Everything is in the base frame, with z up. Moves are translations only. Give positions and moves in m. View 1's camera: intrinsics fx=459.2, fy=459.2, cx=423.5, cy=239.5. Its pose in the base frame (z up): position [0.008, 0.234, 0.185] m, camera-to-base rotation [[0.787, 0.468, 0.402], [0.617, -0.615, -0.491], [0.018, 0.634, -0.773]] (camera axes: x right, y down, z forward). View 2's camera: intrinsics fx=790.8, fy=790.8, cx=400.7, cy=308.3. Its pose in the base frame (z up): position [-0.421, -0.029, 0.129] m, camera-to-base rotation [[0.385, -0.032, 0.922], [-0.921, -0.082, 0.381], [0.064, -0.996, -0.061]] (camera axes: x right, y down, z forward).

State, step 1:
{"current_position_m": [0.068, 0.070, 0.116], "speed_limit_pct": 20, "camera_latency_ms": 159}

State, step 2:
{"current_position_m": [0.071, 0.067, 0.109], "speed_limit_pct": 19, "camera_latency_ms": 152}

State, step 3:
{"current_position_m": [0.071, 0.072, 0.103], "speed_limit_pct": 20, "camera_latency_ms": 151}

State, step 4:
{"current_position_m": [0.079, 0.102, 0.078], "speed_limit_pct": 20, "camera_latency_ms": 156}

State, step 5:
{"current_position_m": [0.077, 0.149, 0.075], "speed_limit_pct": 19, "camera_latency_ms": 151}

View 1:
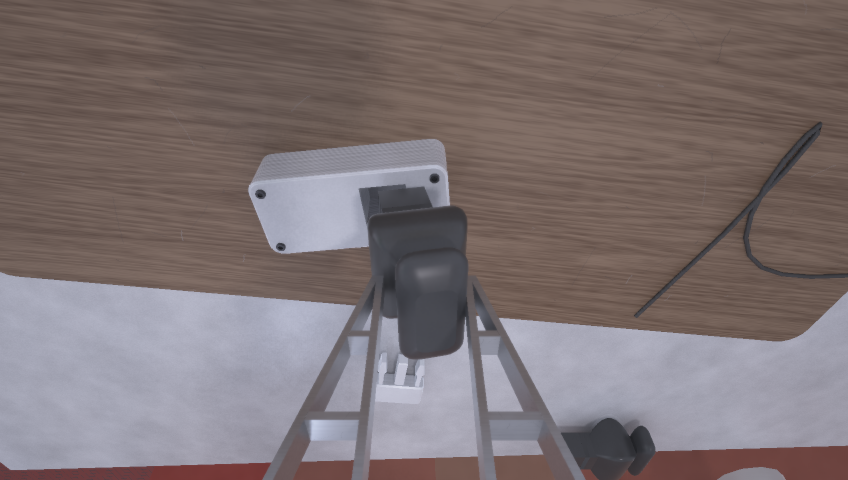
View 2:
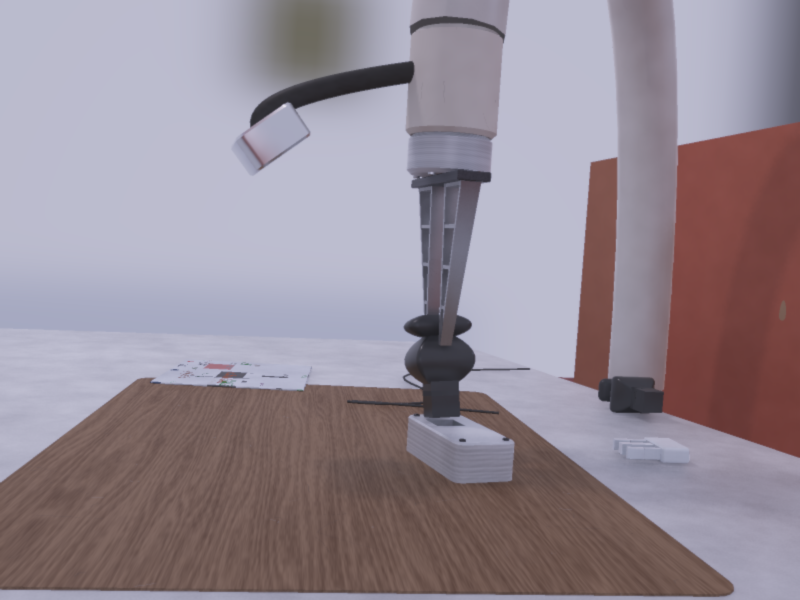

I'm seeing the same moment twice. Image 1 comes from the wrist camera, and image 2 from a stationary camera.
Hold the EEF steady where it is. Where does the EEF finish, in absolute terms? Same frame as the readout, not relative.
[0.077, 0.149, 0.075]
